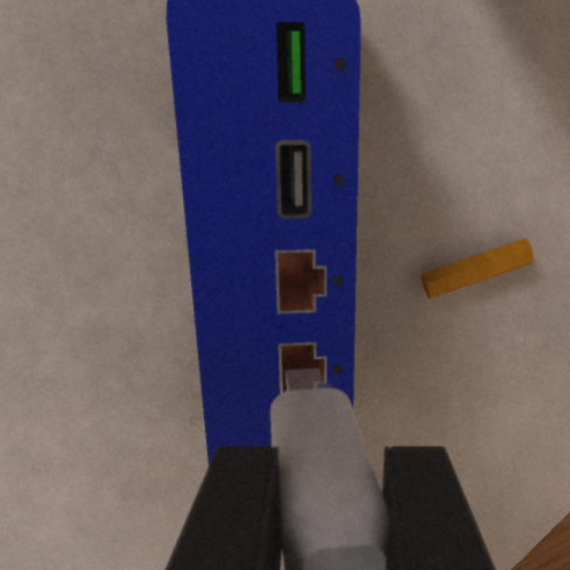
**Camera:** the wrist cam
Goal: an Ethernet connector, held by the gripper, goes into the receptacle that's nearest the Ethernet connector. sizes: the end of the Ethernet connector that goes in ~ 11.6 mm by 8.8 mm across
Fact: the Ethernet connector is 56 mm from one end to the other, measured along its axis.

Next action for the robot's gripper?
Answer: It's lined up and straight, so push it straight in.
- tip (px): [303, 395]
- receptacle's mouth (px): [298, 371]
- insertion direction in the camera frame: [-0.15, -0.47, 0.87]
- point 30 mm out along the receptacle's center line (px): [313, 441]
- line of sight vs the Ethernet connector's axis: 27 deg
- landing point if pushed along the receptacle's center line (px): [297, 371]
